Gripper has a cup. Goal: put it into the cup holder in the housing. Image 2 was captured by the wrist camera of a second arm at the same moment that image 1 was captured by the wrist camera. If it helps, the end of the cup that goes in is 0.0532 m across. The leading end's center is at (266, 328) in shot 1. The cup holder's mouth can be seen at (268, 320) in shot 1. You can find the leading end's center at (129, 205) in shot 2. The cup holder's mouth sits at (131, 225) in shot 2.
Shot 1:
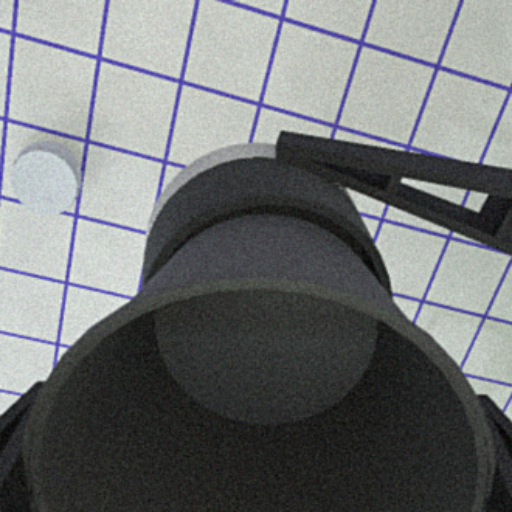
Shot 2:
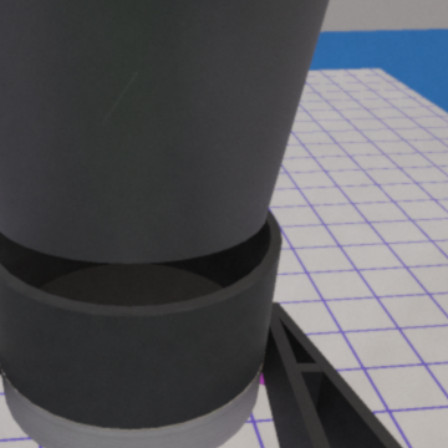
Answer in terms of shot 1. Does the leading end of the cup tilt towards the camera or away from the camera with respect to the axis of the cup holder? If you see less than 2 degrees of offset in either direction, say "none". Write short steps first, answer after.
Leading end at (266, 328)
50 mm back along its center line: (261, 448)
If it were straight, that would be at (291, 456)
The difference has a component of 12.9 px towards the camera
At about 4.43 px/mm, that's 12.9 / 4.43 = 2.9 mm
Its back end leans asin(2.9 / 50) = 3° that way, so its leading end points away from the camera
Final answer: Away

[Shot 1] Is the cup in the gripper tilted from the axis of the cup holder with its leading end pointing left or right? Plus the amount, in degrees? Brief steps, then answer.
Leading end at (266, 328)
50 mm back along its center line: (261, 448)
If it were straight, that would be at (291, 456)
The difference has a component of 28.0 px left
At about 5.53 px/mm, that's 28.0 / 5.53 = 5.1 mm
Its back end leans asin(5.1 / 50) = 6° that way, so its leading end points right
Final answer: 6 degrees right
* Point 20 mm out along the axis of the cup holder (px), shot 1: (276, 363)
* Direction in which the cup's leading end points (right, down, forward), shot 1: [0.00, -0.55, 0.83]
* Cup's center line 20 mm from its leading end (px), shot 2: (128, 98)
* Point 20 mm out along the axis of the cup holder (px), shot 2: (130, 125)
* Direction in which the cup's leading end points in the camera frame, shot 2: [-0.01, 0.84, 0.54]
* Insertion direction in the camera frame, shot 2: [-0.01, 0.78, 0.63]
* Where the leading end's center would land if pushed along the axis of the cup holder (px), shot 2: (129, 223)
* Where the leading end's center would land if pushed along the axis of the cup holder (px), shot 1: (265, 320)

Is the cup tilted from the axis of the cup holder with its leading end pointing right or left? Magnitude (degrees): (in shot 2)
0 degrees
